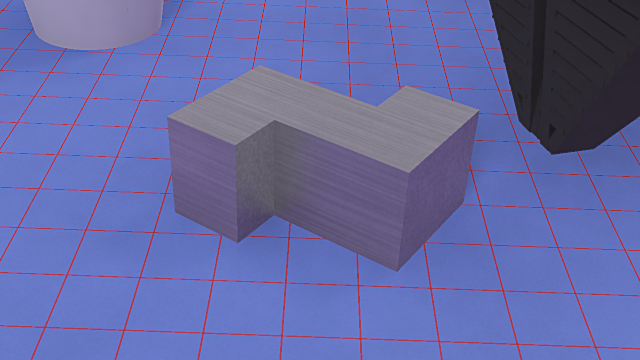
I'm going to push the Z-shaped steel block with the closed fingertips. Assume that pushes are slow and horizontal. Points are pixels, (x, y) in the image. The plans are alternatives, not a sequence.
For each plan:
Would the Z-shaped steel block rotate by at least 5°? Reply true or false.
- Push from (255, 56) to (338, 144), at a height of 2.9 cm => true
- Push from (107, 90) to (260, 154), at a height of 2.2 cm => true
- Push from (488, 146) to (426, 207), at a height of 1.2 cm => true
